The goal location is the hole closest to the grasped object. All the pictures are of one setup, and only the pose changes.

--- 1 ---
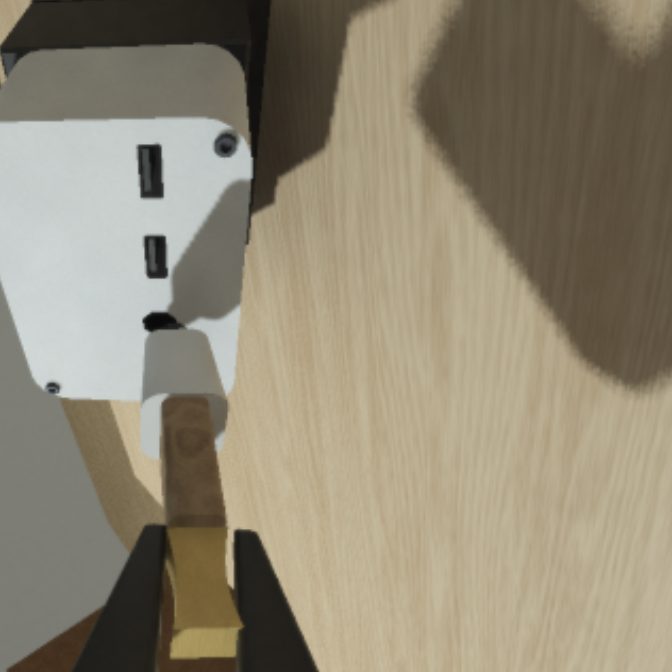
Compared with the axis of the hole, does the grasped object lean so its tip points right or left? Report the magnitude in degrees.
7° left
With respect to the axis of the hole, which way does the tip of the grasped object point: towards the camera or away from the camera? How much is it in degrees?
5° away
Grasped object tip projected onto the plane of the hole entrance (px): [174, 323]

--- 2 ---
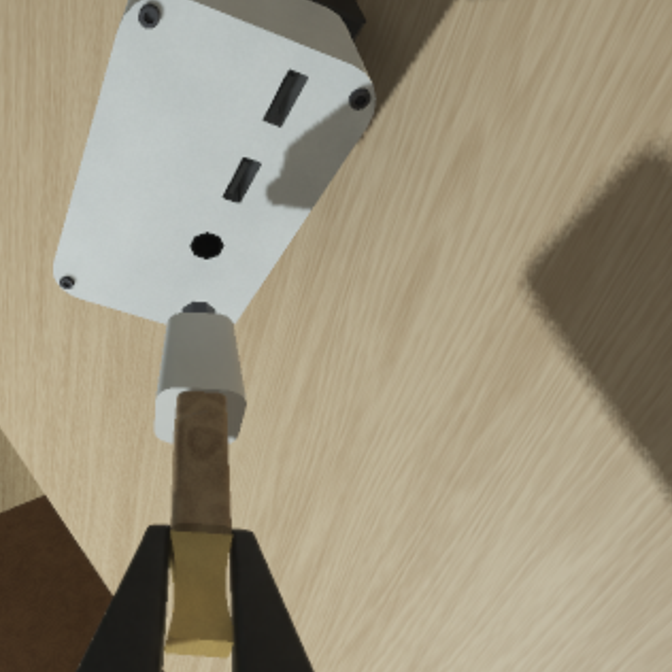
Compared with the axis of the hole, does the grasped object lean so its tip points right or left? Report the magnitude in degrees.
1° left
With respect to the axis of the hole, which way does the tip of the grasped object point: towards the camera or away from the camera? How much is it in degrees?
3° towards
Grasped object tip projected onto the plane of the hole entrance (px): [200, 244]
